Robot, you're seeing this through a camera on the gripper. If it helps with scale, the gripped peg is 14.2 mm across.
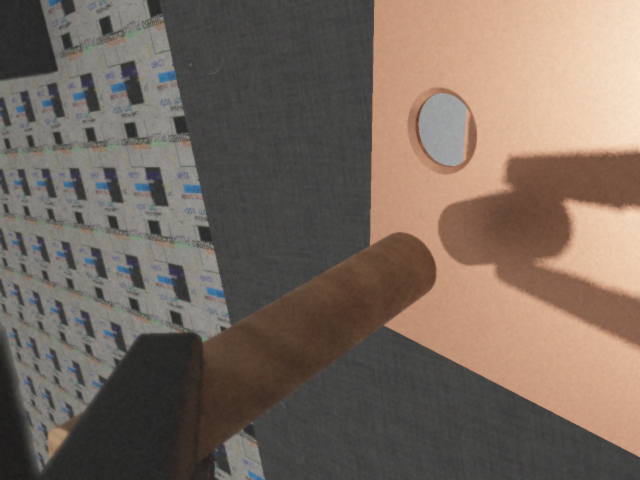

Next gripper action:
Swing the gripped peg's back end 4 degrees toward the top of the picture and 7 degrees further from the camera, pivoting on its tip. Move the gripped peg 23.3 mm toward the top of the picture and 6.0 mm nearer to the camera. Then slide it straight in.
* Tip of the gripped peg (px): (406, 264)
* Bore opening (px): (440, 131)
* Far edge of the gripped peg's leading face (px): (381, 272)
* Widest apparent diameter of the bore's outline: 75 px
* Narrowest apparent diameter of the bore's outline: 58 px
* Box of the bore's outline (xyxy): [412, 94, 471, 167]
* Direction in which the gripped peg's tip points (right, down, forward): [0.63, -0.33, 0.70]
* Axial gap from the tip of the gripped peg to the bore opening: 17.7 mm
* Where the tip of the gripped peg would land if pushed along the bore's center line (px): (459, 239)
